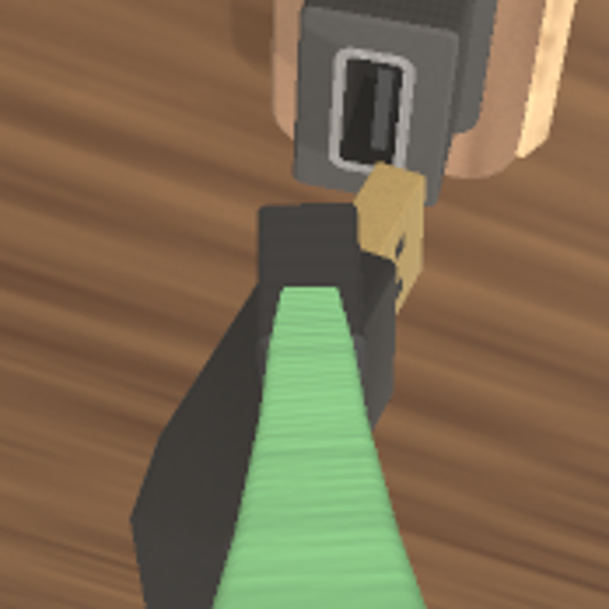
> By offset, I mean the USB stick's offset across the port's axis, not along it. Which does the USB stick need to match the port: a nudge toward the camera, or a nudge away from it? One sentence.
It needs a nudge toward the camera.
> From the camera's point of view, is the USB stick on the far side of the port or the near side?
The far side
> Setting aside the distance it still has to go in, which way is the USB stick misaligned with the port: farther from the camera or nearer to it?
Farther
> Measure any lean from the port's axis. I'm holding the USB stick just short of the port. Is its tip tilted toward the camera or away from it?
Toward the camera.
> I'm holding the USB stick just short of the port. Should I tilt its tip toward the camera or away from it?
Away from the camera.
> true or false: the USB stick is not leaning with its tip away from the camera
true
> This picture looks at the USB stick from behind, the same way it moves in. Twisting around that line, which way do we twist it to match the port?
Clockwise.
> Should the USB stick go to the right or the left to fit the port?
It should go to the left.
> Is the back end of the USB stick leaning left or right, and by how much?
Left, 11°
